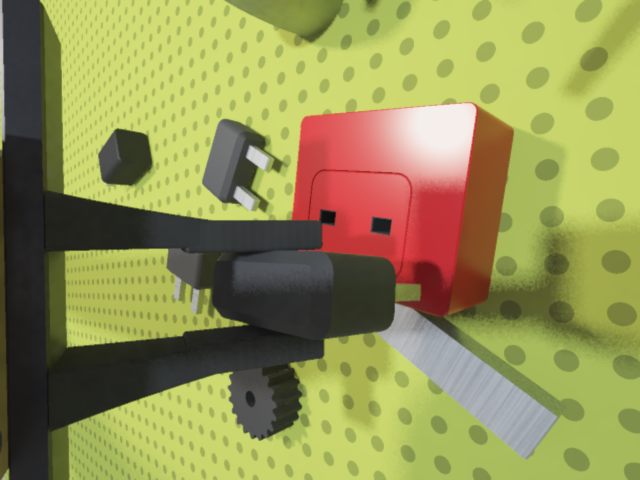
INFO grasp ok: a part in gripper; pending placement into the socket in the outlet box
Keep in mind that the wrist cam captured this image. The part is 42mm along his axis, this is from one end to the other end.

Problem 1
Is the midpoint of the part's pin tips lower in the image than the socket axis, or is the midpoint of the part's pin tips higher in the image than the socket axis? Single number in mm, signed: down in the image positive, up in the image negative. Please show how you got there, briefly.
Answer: Leading end at (377, 288), socket at (352, 221)
Gap along the axis ≈ 7.6 mm
Pushed straight in, it lands at (391, 285)
Its miss has a component of 66.3 px down in the image
Scale that way ≈ 3.22 px/mm
Offset = 66.3 / 3.22 = 20.6 mm
=> 20.6

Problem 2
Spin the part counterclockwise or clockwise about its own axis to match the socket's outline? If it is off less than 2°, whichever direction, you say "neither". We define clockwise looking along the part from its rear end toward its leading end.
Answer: Clockwise

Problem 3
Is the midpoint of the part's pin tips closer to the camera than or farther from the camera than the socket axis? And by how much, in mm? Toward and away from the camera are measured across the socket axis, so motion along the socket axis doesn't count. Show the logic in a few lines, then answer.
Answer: Leading end at (377, 288), socket at (352, 221)
Gap along the axis ≈ 7.6 mm
Pushed straight in, it lands at (391, 285)
Its miss has a component of 34.6 px closer to the camera
Scale that way ≈ 2.65 px/mm
Offset = 34.6 / 2.65 = 13.1 mm
=> Closer, 13.1 mm

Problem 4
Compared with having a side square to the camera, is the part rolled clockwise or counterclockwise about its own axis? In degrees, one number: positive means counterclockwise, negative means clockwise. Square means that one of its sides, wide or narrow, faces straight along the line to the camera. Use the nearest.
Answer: -4

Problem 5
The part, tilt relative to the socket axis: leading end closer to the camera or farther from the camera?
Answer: Closer

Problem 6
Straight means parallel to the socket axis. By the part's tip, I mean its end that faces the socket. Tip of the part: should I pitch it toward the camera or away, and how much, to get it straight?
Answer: Away, 2°

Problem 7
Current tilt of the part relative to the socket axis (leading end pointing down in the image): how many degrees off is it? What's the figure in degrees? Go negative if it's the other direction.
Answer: 6

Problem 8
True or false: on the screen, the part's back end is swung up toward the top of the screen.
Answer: True

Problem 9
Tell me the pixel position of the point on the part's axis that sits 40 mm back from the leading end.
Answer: (262, 288)

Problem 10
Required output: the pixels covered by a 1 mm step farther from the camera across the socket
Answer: 2.5

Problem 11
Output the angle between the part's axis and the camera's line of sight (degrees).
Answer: 37°

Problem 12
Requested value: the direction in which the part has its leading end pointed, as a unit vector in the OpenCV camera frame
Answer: [0.71, 0.08, 0.70]

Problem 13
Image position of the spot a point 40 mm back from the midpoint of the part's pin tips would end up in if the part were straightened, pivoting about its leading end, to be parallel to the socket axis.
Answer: (267, 308)
